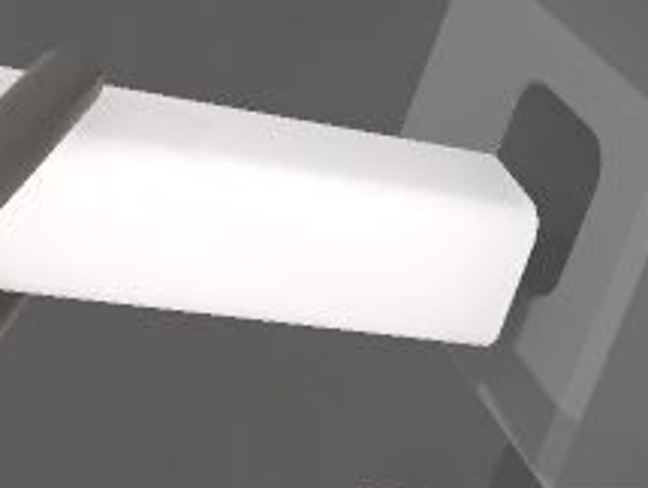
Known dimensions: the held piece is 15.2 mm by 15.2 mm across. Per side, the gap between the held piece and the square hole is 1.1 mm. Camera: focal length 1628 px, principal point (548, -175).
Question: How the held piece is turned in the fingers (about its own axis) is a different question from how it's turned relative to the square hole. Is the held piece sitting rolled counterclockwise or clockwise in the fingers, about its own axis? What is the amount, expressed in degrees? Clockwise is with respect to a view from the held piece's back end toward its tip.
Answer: Counterclockwise, 1°
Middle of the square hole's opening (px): (534, 186)
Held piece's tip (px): (487, 247)
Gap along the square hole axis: 1.9 mm
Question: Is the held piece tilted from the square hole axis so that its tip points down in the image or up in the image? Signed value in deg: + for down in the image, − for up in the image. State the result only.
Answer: 2
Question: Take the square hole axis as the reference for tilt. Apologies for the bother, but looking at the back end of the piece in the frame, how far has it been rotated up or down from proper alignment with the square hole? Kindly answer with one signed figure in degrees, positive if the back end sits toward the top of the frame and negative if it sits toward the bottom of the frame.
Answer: +2°
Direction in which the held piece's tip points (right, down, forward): [0.85, 0.25, 0.46]
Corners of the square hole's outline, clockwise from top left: (526, 69), (609, 149), (543, 313), (467, 219)
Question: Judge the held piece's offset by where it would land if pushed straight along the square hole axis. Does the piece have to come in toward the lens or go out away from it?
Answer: in
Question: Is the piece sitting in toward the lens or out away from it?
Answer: out
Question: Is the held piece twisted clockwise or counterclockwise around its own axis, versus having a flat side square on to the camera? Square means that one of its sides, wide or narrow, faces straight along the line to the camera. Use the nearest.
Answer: Clockwise
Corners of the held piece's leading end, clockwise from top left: (486, 144), (544, 216), (489, 358), (436, 276)
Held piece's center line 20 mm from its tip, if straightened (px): (307, 228)
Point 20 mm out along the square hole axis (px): (356, 162)
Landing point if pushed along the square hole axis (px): (503, 249)
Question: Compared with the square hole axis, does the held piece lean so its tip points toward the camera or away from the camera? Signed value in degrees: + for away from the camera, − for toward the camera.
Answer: -4
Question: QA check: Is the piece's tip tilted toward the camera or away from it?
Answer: The tip is tilted 4° toward the camera.
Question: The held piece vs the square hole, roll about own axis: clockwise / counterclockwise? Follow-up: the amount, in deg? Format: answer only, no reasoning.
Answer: Counterclockwise, 1°
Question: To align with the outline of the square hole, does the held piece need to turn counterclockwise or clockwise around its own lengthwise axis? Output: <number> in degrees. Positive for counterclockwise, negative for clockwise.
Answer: -1
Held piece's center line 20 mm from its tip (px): (301, 220)
